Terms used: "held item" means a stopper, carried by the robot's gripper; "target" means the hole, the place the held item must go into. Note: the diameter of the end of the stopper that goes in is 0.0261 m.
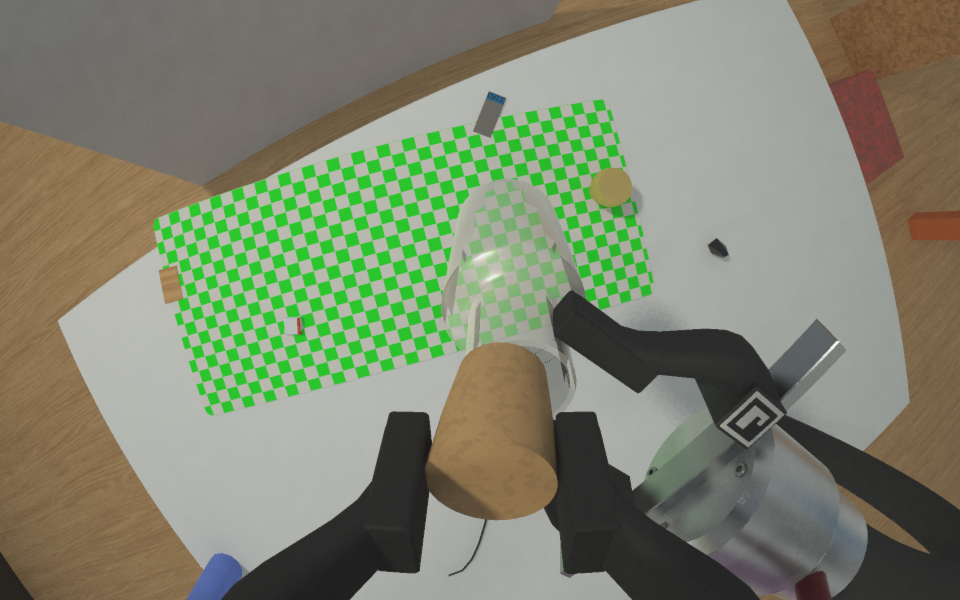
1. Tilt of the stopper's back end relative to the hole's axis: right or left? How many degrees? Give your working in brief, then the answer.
Leading end at (502, 378)
30 mm back along its center line: (491, 468)
If it were straight, that would be at (504, 464)
The difference has a component of 12.8 px left
At about 4.76 px/mm, that's 12.8 / 4.76 = 2.7 mm
Its back end leans asin(2.7 / 30) = 5° that way, so its leading end points right
=> Left, 5°

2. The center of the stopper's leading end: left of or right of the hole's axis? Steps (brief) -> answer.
Leading end at (502, 378), hole at (520, 387)
Gap along the axis ≈ 2.2 mm
Pushed straight in, it lands at (502, 373)
Its miss has a component of 17.1 px left
Scale that way ≈ 3.79 px/mm
Offset = 17.1 / 3.79 = 4.5 mm
=> Left

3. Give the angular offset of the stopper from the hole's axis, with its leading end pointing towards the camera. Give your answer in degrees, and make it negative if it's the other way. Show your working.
Leading end at (502, 378)
30 mm back along its center line: (491, 468)
If it were straight, that would be at (504, 464)
The difference has a component of 4.3 px farther from the camera
At about 3.14 px/mm, that's 4.3 / 3.14 = 1.4 mm
Its back end leans asin(1.4 / 30) = 3° that way, so its leading end points closer to the camera
=> 3

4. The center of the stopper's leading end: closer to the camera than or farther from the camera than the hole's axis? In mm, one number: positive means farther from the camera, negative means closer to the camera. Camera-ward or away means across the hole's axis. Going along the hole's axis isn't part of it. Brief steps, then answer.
Leading end at (502, 378), hole at (520, 387)
Gap along the axis ≈ 2.2 mm
Pushed straight in, it lands at (502, 373)
Its miss has a component of 15.5 px closer to the camera
Scale that way ≈ 2.98 px/mm
Offset = 15.5 / 2.98 = 5.2 mm
=> -5.2

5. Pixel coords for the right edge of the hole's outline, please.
(570, 384)

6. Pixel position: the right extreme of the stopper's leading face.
(546, 378)

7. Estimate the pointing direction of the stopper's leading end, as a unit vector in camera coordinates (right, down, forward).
[0.11, -0.52, 0.85]

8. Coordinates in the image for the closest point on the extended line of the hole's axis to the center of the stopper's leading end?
(520, 392)

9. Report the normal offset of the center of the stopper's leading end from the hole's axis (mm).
6.9 mm
